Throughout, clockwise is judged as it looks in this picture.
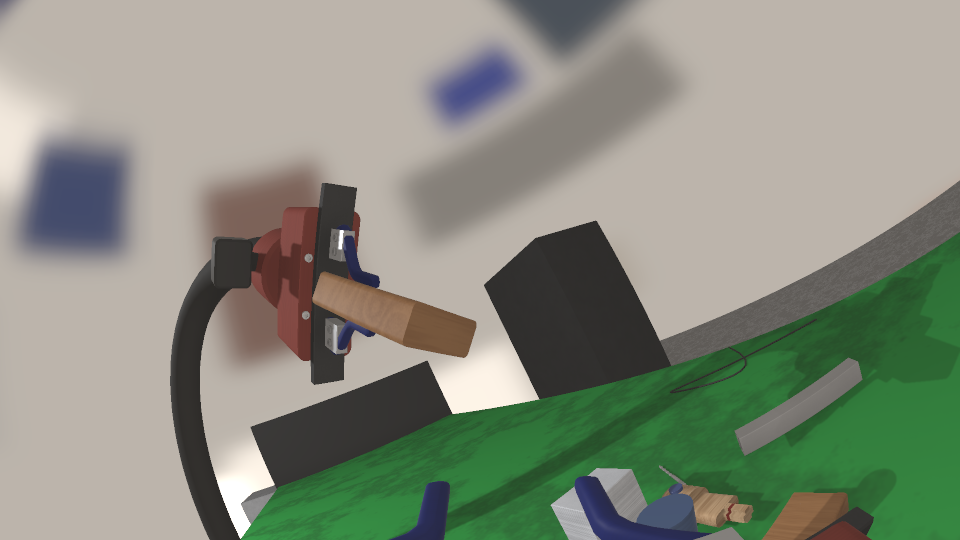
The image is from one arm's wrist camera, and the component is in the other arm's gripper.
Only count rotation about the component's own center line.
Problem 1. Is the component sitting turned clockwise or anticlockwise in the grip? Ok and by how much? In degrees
Clockwise, 18°
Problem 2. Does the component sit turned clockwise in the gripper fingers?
Yes
